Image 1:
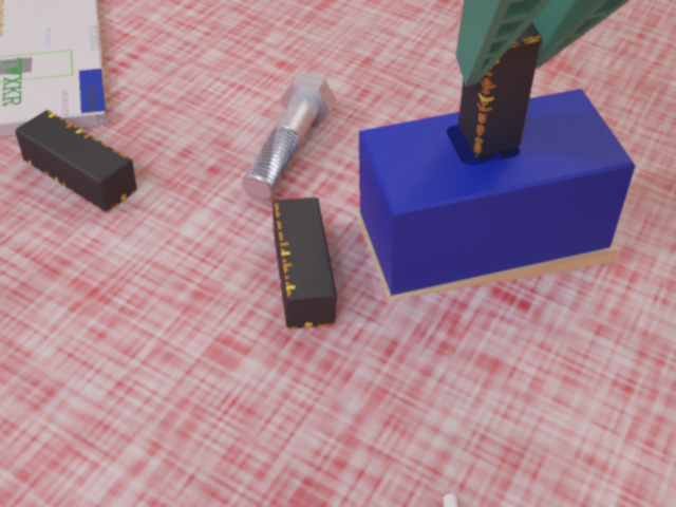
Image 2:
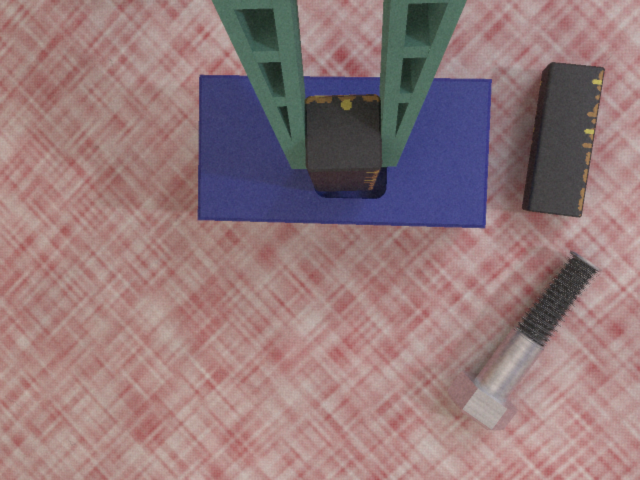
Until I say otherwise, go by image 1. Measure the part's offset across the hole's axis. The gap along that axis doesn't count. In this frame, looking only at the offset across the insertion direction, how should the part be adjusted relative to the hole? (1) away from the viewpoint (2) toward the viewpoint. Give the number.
2
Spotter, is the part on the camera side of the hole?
No
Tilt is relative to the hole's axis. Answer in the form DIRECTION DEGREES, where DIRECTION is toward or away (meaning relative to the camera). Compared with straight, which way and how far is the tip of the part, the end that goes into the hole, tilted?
away 6
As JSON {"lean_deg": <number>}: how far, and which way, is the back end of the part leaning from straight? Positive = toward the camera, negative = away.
{"lean_deg": 6}
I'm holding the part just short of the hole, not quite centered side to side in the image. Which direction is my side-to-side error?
Rightward.
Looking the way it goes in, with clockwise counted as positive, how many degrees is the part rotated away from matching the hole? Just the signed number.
-3
